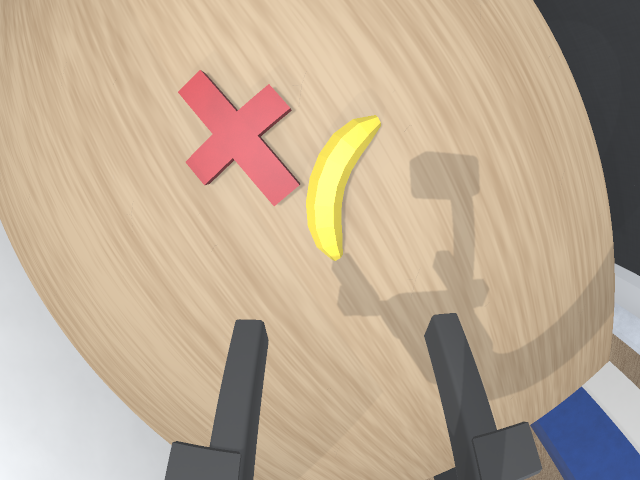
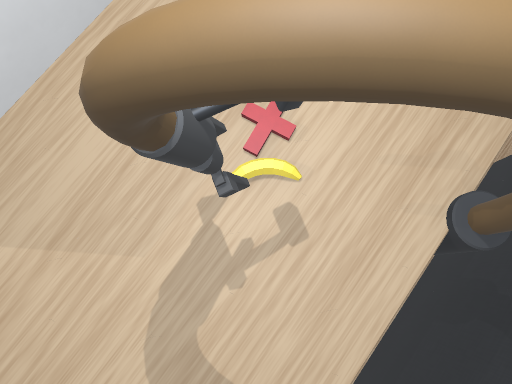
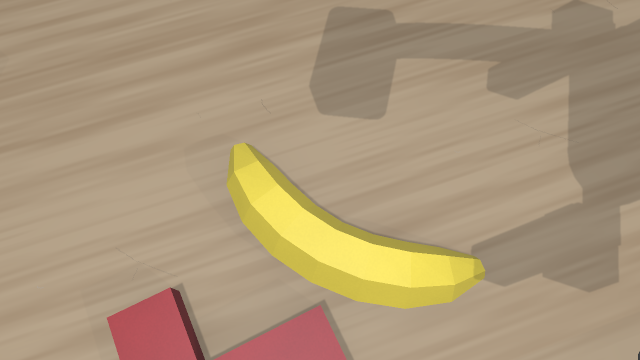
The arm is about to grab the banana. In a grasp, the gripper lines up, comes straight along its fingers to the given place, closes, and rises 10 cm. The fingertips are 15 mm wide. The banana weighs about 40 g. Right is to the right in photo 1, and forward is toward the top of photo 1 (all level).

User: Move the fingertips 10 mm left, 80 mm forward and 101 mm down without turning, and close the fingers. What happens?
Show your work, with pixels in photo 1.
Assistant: Open fingertips: (274, 135) and (370, 134)
Their height above the table: 29 mm
Way in: clear.
Between the pads: nothing. They close 4 mm short of it.
Answer: The fingers miss it, and close on air.

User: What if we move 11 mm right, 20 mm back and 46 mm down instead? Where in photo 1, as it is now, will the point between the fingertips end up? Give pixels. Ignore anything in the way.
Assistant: (358, 313)

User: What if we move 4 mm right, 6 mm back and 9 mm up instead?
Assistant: (360, 354)

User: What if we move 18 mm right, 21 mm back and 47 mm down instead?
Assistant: (372, 313)

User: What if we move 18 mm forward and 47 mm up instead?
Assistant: (370, 376)

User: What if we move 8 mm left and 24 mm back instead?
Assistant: (328, 375)

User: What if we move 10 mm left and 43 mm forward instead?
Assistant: (324, 221)

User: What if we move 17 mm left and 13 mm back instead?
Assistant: (306, 356)

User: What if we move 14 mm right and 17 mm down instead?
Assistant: (376, 308)
